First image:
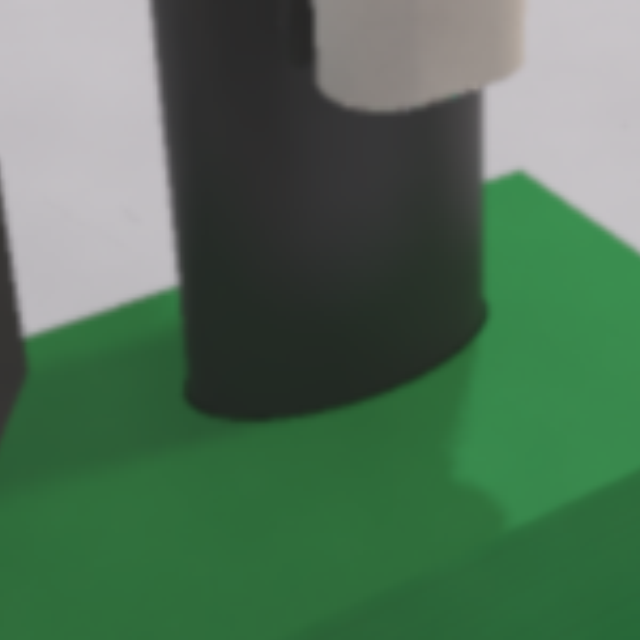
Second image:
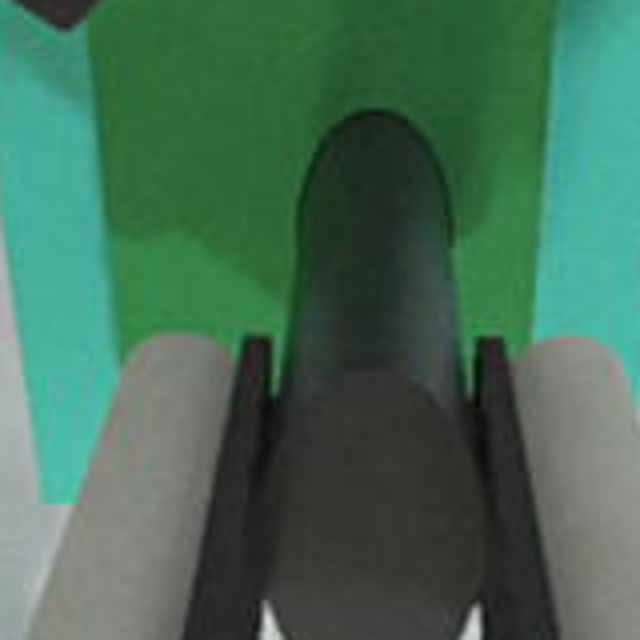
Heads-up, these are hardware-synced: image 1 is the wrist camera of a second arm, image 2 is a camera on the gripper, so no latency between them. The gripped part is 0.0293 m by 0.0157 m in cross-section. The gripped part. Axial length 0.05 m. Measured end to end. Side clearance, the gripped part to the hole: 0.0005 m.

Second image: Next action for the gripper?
It's lined up and straight, so slide it straight in.
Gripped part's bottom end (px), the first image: (341, 344)
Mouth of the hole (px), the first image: (341, 345)
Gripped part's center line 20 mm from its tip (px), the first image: (331, 149)
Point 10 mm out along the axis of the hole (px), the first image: (336, 251)
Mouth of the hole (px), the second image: (374, 243)
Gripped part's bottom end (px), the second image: (374, 244)
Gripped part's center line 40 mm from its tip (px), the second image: (372, 467)
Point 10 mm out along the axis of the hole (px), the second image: (374, 287)
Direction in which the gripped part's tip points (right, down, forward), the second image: [0.00, -0.45, 0.89]
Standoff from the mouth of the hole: 0.2 mm
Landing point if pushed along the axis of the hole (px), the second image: (374, 243)
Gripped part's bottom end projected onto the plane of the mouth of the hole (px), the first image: (341, 345)
